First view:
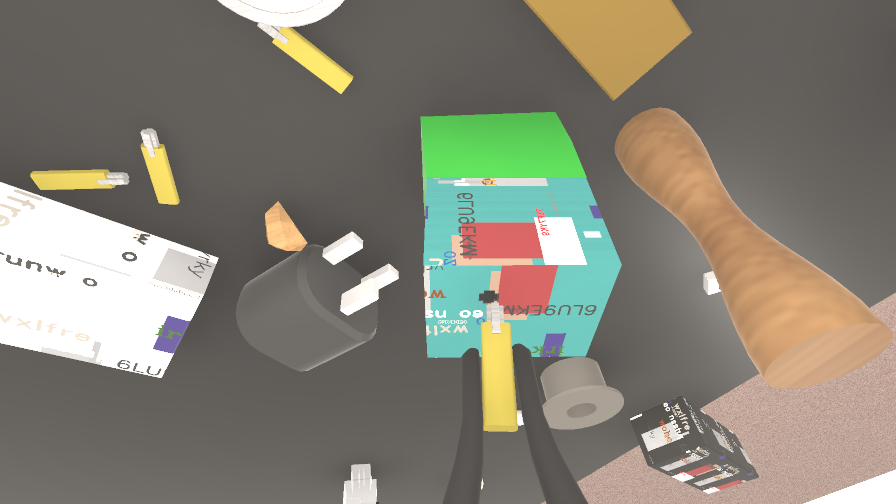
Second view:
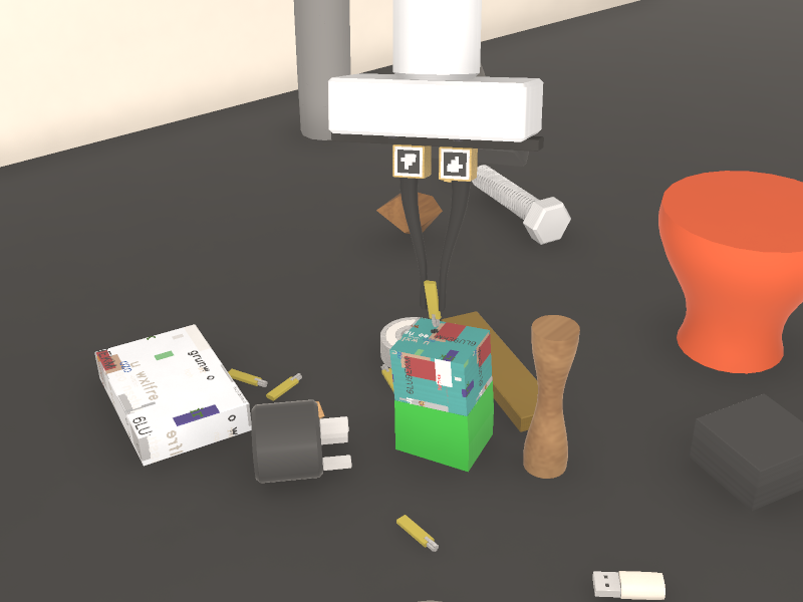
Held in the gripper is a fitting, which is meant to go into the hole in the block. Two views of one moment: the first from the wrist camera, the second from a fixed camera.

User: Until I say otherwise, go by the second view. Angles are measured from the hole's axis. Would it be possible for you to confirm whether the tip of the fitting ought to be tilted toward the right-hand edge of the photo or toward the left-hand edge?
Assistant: It ought to be tilted toward the left-hand edge.

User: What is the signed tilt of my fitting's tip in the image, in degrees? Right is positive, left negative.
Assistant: 4°

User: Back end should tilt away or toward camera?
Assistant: away

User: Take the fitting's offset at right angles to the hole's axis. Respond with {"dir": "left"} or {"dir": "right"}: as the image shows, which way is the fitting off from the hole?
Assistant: {"dir": "right"}
